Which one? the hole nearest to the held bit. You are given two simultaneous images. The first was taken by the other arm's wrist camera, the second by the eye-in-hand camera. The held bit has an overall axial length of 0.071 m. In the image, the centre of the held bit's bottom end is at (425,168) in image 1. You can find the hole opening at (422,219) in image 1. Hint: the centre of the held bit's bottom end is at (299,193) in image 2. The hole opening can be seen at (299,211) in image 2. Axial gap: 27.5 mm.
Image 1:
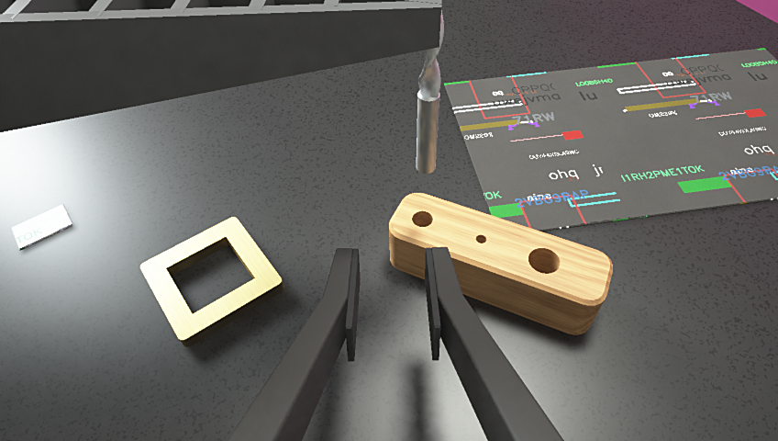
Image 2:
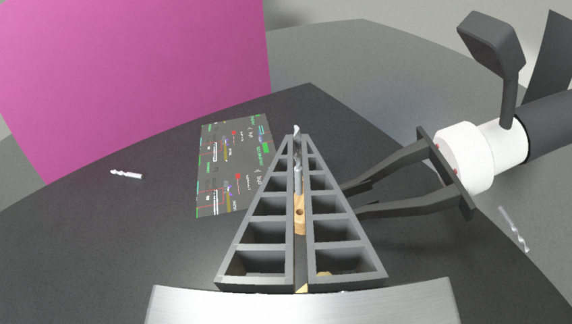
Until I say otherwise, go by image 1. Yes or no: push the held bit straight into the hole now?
Yes. It's lined up and straight, so guide it straight in.
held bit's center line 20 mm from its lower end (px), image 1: (427,123)
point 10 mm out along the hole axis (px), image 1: (423,201)
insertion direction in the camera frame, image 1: [0.02, 0.64, 0.77]
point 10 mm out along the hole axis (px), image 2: (299,205)
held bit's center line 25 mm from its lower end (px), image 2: (298,173)
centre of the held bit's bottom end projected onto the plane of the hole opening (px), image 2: (299,211)
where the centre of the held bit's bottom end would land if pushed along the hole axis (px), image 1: (423,219)
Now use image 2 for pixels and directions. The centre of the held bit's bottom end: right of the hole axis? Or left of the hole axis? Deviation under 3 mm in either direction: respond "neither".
neither
